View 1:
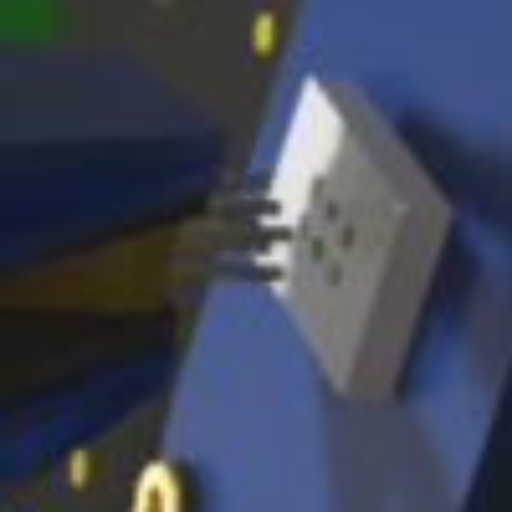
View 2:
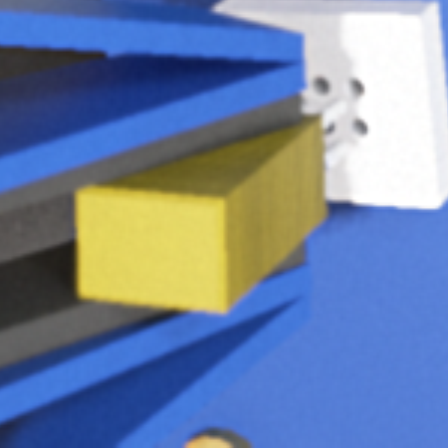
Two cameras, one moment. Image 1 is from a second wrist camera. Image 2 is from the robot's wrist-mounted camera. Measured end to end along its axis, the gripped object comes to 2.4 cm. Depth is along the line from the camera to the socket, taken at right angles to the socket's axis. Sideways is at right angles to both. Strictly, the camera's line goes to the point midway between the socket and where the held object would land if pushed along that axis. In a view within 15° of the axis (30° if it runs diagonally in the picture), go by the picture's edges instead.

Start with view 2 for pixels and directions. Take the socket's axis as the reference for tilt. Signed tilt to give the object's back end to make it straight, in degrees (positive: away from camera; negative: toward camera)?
+7°
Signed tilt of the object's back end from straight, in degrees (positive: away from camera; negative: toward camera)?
-7°
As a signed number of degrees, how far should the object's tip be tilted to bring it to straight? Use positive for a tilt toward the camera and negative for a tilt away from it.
+7°
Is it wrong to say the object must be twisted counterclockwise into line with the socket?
No
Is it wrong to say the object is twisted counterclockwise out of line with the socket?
Yes
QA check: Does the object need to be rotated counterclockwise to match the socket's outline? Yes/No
Yes
